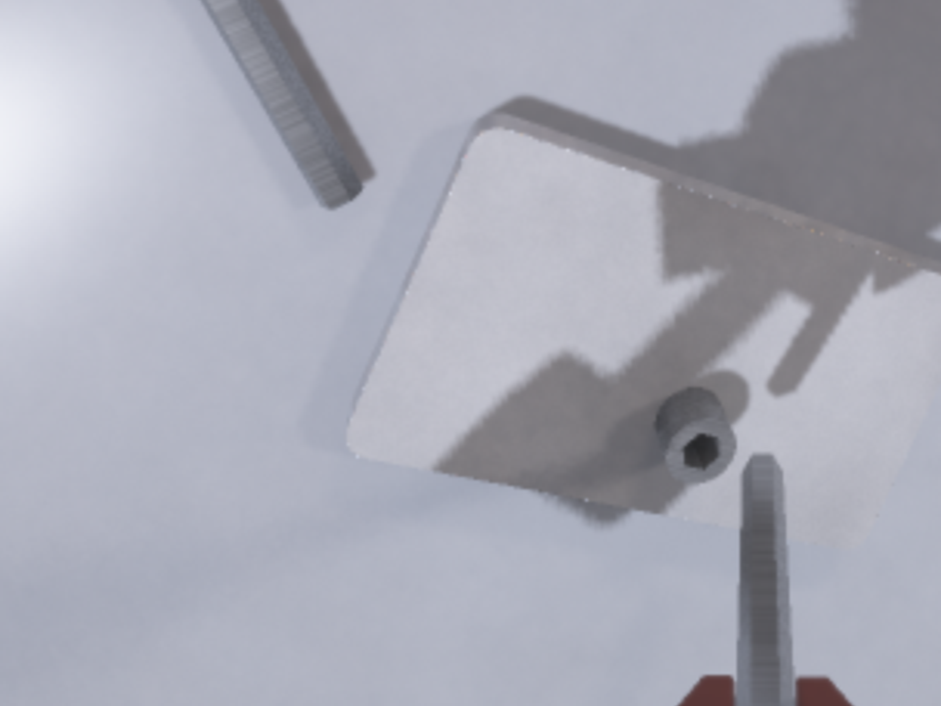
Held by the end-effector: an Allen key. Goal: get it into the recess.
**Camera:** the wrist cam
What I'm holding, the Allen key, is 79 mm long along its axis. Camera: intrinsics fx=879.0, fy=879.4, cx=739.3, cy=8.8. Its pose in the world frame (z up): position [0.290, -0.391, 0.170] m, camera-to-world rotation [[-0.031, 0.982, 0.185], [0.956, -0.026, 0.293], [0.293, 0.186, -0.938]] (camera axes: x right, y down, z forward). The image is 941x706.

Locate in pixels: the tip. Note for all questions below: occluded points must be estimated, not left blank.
(762, 470)
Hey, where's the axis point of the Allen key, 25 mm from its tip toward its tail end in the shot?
(763, 559)
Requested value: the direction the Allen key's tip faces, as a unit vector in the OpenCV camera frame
[0.02, -0.07, 1.00]
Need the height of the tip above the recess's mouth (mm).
8
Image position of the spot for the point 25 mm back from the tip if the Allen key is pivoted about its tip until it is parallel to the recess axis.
(810, 571)
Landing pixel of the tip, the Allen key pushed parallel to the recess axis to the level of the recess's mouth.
(750, 444)
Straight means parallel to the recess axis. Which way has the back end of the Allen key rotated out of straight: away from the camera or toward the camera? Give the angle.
Toward the camera, 13°
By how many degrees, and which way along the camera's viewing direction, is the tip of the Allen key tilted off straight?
13° away from the camera
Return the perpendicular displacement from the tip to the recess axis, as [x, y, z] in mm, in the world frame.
[-0.3, -10.2, 0.0]
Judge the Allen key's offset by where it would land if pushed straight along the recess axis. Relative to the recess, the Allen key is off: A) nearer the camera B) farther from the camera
B
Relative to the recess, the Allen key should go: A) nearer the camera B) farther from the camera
A
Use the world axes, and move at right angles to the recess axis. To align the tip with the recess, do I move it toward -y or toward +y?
-y
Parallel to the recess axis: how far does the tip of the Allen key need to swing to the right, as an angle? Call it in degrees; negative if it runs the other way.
-14
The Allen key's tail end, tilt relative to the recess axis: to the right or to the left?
Left
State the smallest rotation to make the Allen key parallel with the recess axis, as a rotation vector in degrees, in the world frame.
[-18, 7, 0]
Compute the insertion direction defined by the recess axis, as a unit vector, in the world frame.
[0.00, 0.00, -1.00]
